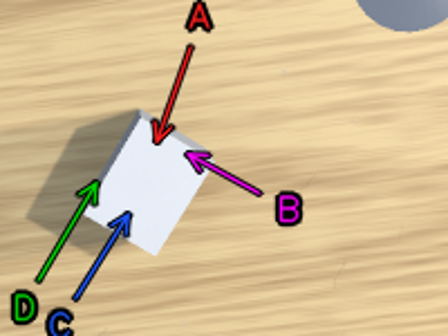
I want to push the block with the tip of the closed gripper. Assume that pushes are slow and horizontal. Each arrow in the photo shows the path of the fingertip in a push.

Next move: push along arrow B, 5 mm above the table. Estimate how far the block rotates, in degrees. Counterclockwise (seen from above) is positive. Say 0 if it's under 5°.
33
